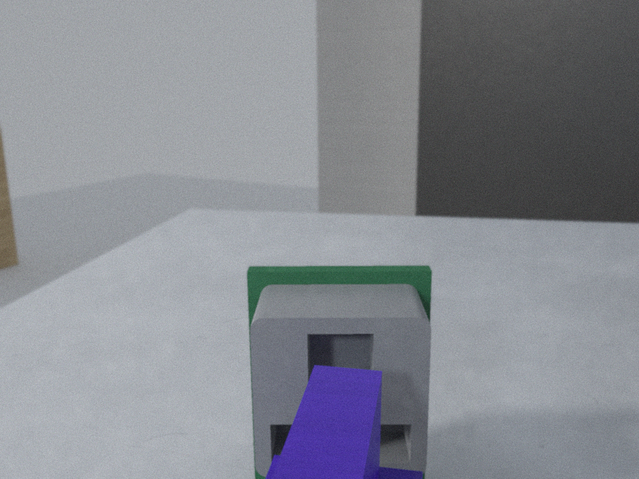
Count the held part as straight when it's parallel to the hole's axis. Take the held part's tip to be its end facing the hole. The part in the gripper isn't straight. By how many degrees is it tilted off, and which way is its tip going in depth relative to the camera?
4°, tip toward the camera

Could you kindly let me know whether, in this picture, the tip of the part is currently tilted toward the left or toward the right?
The tip is tilted toward the right.

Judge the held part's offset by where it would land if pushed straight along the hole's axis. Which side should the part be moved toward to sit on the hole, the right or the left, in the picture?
left

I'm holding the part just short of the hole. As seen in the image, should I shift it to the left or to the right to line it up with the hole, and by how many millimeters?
To the left, 1.1 mm

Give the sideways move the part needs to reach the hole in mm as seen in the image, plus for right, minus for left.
-1.1 mm
